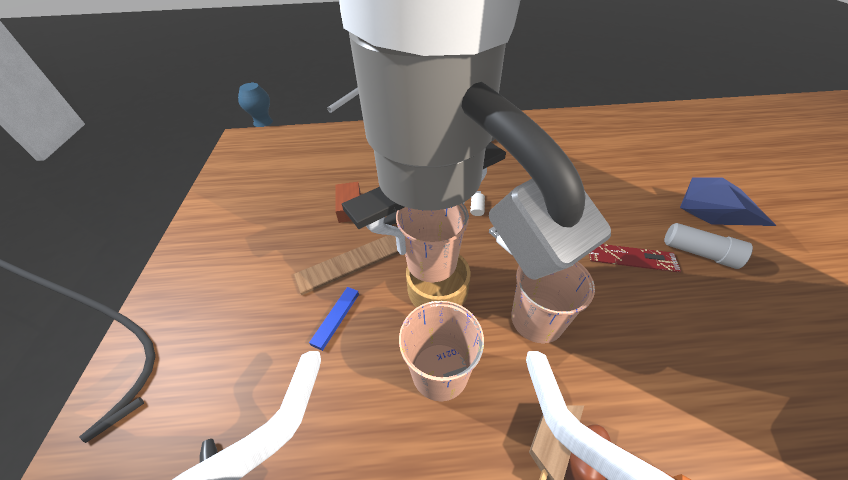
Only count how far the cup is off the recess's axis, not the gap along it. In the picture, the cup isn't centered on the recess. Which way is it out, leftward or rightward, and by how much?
Leftward, 4.7 mm

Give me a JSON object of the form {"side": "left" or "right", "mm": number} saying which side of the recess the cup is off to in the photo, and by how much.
{"side": "left", "mm": 4.7}

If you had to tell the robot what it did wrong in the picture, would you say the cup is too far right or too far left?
I'd say it's too far left.

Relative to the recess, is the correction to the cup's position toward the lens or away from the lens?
Toward the lens
